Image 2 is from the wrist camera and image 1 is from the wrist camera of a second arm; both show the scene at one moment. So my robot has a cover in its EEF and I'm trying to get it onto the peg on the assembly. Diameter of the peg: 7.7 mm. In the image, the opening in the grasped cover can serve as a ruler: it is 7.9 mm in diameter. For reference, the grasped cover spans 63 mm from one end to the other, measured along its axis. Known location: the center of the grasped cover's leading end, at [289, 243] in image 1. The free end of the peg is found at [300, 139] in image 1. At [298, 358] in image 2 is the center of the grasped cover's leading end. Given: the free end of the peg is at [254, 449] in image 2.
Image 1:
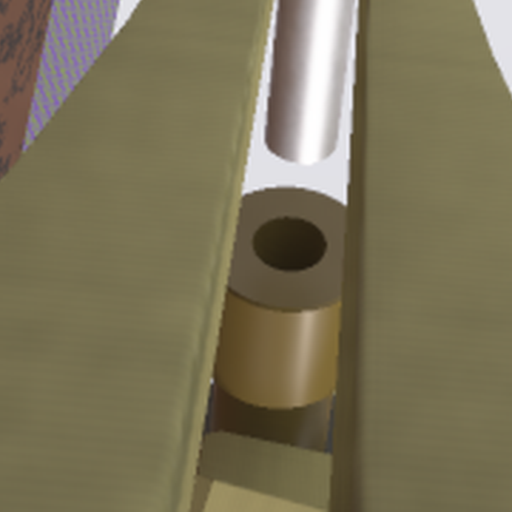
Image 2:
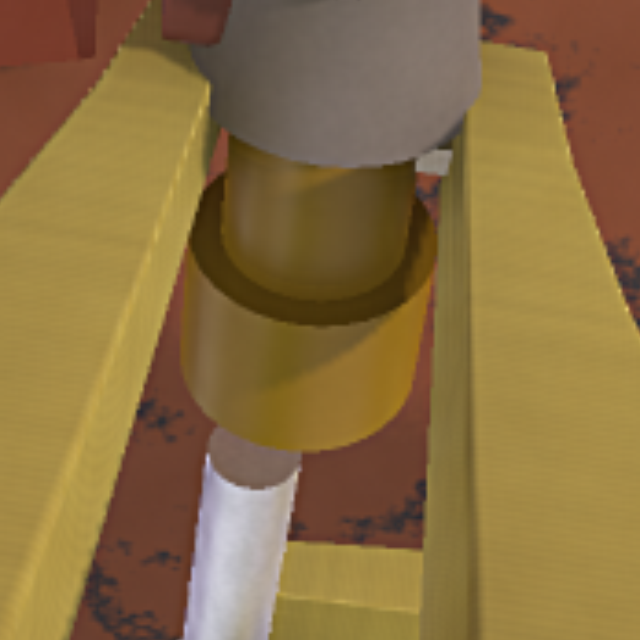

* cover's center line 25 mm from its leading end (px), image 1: [270, 414]
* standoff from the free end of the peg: 11.6 mm
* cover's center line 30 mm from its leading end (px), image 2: [337, 51]
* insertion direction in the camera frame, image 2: [-0.15, 0.82, 0.55]
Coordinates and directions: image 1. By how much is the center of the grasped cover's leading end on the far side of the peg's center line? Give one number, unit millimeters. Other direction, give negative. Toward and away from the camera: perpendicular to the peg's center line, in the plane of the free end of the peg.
-2.2
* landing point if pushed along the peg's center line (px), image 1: [299, 153]
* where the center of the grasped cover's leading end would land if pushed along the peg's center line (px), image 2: [281, 454]
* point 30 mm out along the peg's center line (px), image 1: [276, 359]
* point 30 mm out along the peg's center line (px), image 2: [297, 176]
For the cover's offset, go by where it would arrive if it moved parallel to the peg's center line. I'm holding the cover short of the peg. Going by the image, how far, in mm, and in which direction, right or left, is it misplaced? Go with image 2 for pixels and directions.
2.2 mm, right
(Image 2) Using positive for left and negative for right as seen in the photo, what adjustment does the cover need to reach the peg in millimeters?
+2.2 mm
